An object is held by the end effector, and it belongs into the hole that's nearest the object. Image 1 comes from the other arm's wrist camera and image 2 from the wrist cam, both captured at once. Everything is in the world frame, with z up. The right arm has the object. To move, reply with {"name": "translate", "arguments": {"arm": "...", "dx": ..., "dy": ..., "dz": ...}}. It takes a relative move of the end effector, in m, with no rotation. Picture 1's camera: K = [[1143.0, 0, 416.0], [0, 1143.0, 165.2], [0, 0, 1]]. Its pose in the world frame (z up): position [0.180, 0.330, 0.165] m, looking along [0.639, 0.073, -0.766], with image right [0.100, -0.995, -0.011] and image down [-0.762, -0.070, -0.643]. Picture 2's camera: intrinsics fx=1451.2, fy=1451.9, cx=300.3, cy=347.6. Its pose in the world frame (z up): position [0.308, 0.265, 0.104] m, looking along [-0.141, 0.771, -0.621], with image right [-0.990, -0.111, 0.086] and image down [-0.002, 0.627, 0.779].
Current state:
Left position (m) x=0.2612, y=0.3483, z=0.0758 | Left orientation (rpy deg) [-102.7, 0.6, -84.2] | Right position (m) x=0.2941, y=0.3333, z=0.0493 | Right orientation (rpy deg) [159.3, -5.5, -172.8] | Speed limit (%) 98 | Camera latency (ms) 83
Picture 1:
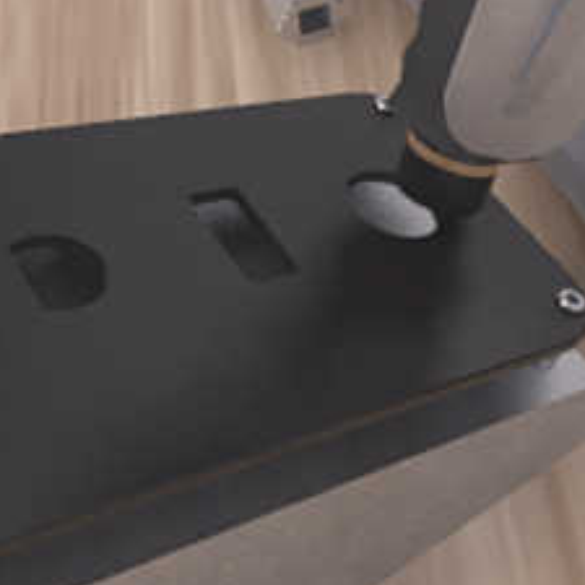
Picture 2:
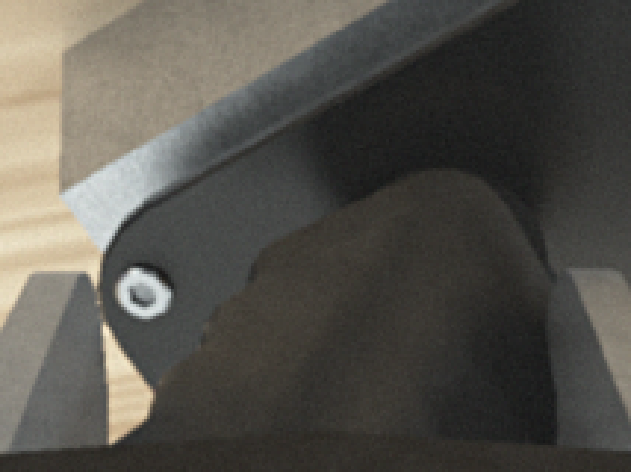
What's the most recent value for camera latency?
83 ms
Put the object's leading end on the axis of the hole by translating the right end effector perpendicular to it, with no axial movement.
{"name": "translate", "arguments": {"arm": "right", "dx": -0.0015, "dy": 0.0054, "dz": 0.0023}}
